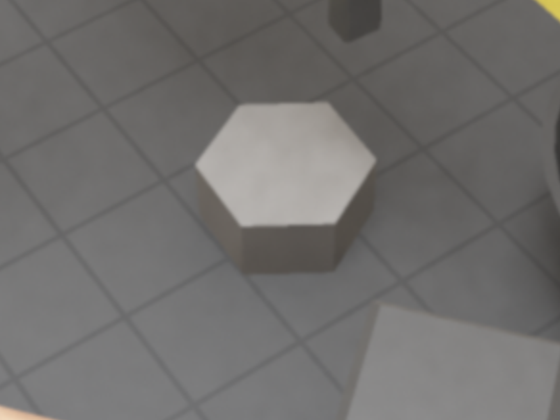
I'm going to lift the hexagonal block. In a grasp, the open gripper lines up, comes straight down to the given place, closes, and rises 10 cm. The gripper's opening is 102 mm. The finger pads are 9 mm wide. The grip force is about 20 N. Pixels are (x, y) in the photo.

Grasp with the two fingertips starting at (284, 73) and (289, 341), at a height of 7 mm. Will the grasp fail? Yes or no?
No
